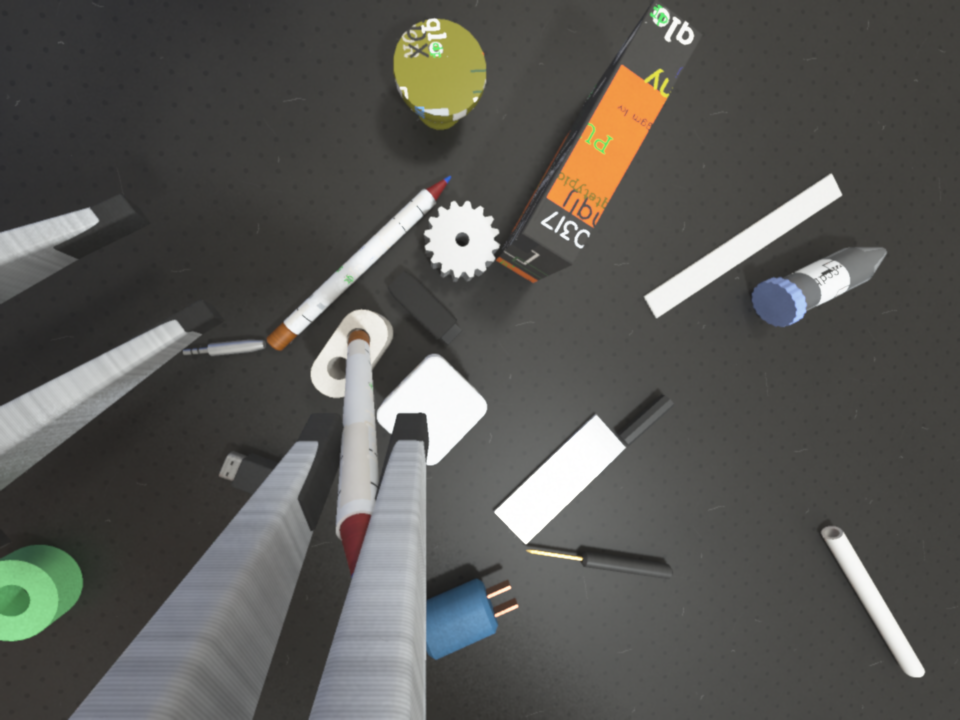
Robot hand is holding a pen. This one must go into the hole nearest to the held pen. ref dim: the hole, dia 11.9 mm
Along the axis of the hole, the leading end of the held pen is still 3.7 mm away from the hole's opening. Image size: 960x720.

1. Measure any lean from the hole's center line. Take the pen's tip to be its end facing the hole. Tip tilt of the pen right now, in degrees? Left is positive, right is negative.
+9°
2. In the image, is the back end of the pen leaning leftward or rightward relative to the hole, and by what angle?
Rightward, 9°
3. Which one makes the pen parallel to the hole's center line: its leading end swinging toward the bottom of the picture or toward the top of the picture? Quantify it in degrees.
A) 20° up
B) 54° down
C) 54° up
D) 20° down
D
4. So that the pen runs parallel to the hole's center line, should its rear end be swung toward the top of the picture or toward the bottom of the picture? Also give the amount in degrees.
Up, 20°
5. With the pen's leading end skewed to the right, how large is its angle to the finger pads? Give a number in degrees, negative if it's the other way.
-16
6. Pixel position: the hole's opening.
(358, 339)
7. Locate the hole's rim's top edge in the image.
(358, 327)
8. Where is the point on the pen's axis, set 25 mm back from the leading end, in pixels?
(358, 359)
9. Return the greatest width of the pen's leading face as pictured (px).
17 px
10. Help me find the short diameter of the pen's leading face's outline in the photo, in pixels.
15 px
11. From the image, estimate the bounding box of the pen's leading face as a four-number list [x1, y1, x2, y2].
[350, 331, 367, 346]
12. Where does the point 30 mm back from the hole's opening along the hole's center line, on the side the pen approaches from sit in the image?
(345, 341)
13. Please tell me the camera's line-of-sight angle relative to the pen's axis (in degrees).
21°
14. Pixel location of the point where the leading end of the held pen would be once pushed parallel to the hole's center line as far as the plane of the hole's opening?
(360, 339)
